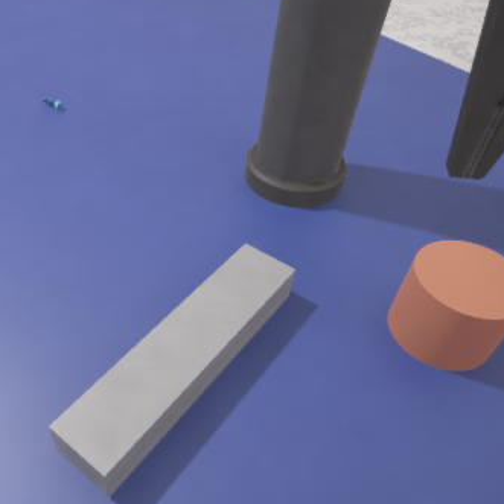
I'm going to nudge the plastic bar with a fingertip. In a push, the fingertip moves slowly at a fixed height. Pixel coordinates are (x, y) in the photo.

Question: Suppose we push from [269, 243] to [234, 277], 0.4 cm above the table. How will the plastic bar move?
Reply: It slides along with almost no turn.
